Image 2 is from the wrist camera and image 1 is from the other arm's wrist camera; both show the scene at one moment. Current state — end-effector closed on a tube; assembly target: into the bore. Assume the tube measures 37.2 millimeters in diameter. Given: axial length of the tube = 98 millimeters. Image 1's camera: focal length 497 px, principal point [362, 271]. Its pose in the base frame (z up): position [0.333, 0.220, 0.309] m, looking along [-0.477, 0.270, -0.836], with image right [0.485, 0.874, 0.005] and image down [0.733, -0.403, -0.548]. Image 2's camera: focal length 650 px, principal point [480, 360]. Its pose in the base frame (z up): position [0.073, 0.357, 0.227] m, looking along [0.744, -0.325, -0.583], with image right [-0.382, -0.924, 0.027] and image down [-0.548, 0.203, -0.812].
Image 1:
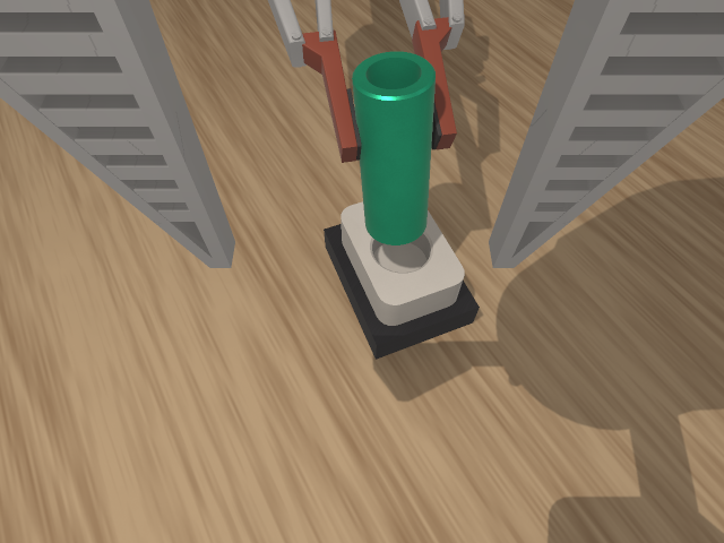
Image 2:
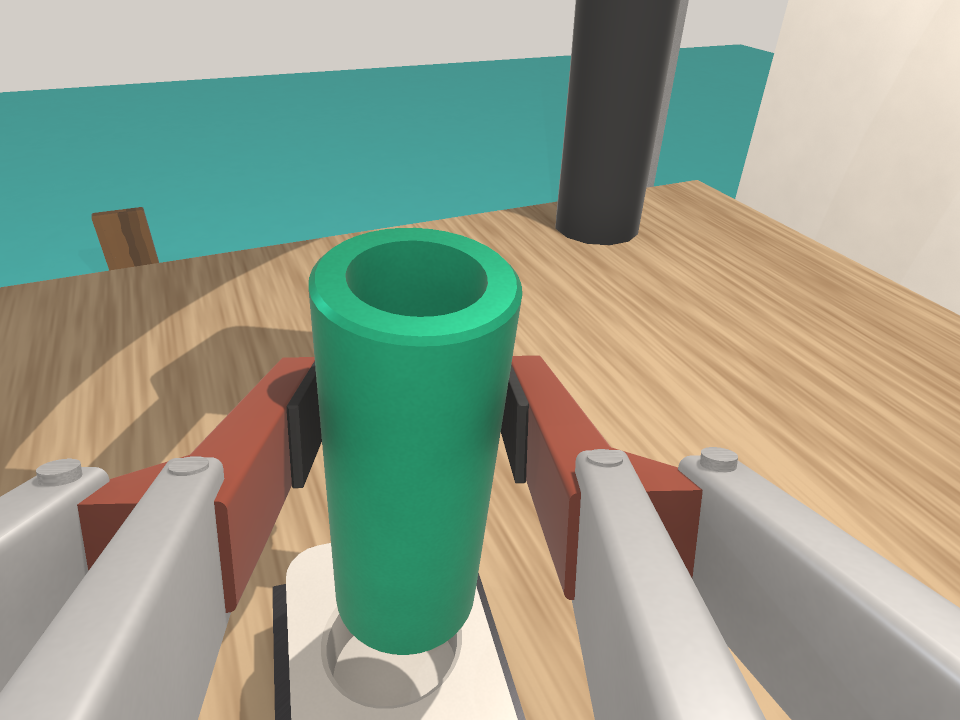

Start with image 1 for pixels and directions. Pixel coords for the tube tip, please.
[395, 221]
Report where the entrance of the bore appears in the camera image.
[401, 246]
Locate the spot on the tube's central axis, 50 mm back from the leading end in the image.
[394, 157]
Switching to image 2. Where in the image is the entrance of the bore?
[392, 637]
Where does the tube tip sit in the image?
[406, 587]
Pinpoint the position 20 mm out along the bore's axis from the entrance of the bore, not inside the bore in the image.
[388, 596]
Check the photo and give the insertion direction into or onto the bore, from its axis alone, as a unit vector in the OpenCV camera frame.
[-0.03, 0.81, 0.58]
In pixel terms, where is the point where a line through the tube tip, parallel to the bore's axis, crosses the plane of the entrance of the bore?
[409, 640]
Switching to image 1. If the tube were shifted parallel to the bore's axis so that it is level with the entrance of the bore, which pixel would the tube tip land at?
[393, 246]
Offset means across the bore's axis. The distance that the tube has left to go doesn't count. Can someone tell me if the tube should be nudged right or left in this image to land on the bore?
It should be nudged right.
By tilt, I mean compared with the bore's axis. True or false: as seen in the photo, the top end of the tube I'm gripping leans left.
True
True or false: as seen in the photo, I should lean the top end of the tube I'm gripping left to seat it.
False
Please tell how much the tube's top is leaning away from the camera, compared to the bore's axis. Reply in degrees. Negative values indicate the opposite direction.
2
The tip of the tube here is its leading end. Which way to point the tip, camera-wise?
Away from the camera.
